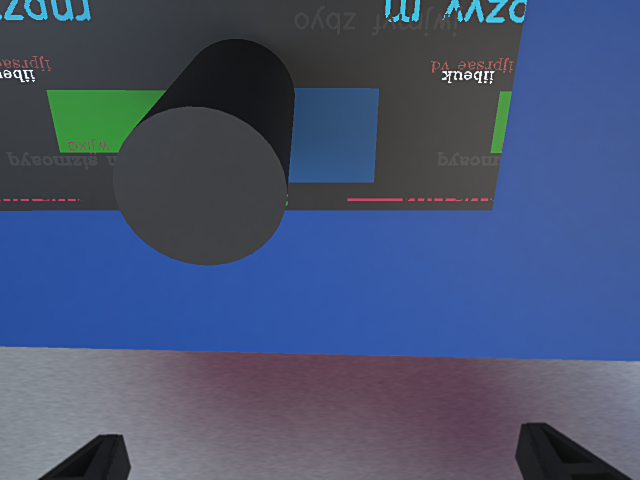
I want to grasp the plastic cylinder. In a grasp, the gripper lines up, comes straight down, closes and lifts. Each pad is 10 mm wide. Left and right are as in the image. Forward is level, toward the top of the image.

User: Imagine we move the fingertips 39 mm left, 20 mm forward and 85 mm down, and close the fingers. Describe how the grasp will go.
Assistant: The fingers miss it, and close on air.

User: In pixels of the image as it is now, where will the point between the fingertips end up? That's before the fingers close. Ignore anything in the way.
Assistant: (195, 194)

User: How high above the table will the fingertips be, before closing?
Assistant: 124 mm
